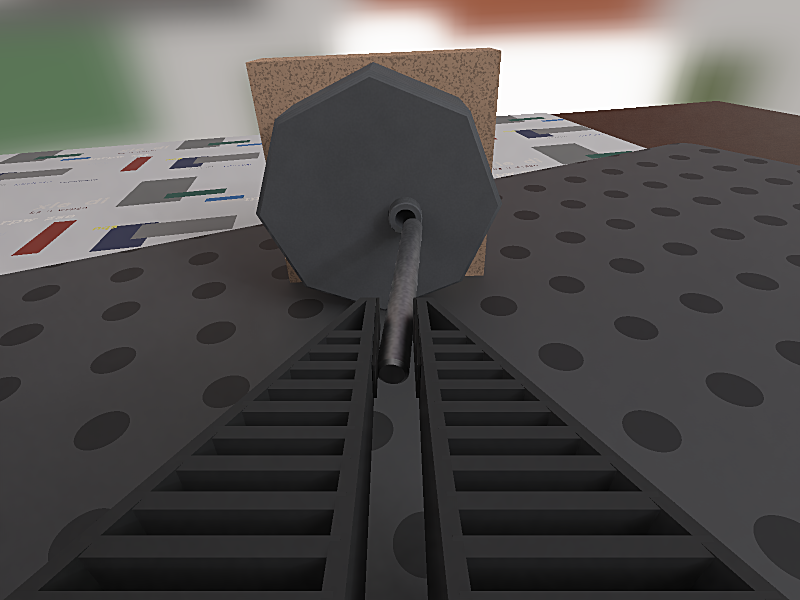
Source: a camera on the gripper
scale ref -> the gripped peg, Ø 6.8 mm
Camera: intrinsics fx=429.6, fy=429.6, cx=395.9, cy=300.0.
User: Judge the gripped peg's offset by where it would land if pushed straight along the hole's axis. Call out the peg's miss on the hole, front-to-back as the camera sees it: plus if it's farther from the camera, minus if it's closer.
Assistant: +1 mm

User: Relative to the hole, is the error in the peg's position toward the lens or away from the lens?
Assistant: Away from the lens

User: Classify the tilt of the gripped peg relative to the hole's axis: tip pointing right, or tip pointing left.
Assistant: Right

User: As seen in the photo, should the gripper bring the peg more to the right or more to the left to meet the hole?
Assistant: It should bring it more to the left.

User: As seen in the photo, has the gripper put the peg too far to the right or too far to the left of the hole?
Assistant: It has put it too far to the right.

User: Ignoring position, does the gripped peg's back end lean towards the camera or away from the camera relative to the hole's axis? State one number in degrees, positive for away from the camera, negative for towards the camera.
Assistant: -0.9

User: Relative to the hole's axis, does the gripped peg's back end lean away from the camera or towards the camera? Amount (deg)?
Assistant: 0.9° towards
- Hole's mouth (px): (405,219)
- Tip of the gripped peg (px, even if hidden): (412,226)
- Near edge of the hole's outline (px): (404,209)
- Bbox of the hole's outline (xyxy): [395, 209, 415, 228]
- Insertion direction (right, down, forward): [0.00, -0.54, 0.84]
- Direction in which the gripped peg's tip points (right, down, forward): [0.09, -0.53, 0.84]
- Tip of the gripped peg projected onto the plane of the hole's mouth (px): (412,220)
